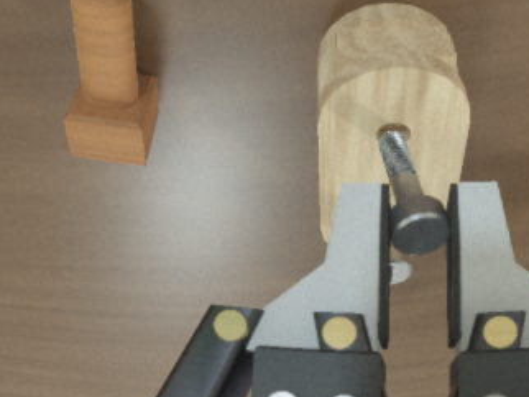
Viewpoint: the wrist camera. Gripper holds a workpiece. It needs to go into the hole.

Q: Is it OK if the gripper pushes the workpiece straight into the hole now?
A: Not yet. Swing the workpiece's tail end 7° to the left and 8° further from the camera, pivoting on its leading end. Move the workpiece 0.0005 m to the right. Then slide it straight in.
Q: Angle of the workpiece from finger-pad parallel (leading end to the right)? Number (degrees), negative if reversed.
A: -12
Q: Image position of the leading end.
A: [391, 140]
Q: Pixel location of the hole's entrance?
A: [393, 135]
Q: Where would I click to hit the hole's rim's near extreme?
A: [391, 122]
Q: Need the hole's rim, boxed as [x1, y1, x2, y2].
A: [375, 122, 410, 146]
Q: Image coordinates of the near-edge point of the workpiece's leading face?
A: [389, 130]
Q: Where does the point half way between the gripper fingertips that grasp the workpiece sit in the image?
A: [418, 197]
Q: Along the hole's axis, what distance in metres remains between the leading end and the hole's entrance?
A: 0.0015 m
